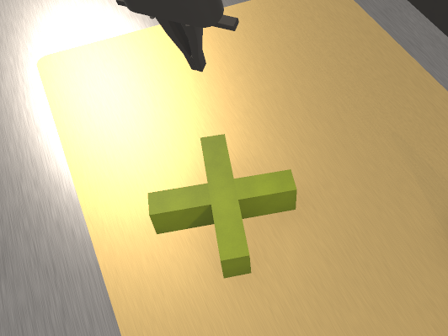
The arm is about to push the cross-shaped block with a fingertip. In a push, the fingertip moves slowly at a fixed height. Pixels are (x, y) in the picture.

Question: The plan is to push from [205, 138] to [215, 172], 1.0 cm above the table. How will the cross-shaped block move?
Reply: It slides along with almost no turn.
